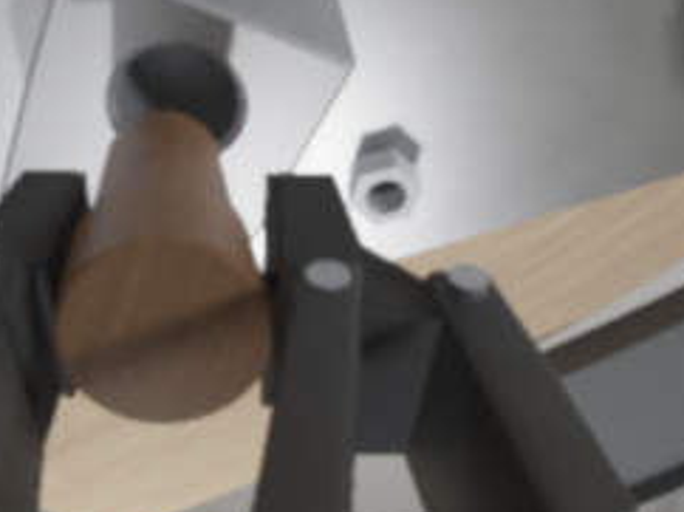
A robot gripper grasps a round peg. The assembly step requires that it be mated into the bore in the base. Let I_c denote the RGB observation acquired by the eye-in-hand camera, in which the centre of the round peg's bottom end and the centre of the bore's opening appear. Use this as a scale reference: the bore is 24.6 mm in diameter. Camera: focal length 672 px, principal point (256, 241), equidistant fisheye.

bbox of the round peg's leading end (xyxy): [104, 111, 221, 222]
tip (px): (162, 168)
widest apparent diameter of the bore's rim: 126 px
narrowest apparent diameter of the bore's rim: 109 px

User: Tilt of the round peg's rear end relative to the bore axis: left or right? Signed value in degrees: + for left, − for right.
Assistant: -4

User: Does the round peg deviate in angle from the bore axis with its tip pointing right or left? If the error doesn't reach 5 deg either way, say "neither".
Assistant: neither
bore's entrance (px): (175, 106)
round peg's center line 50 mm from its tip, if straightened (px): (118, 383)

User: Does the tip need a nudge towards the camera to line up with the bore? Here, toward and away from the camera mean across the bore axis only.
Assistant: yes

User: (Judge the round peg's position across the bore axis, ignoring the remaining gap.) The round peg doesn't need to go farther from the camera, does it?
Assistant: No, it doesn't.
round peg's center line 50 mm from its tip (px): (163, 300)
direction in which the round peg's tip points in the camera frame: [-0.13, -0.41, 0.90]
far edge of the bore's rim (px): (163, 157)
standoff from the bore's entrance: 9.8 mm
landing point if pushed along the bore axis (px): (169, 140)

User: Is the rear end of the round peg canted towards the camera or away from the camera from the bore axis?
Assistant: towards

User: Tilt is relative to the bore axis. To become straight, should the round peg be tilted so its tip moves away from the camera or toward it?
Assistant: It should be tilted so its tip moves toward the camera.

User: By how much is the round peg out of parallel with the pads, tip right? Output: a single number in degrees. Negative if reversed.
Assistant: -8
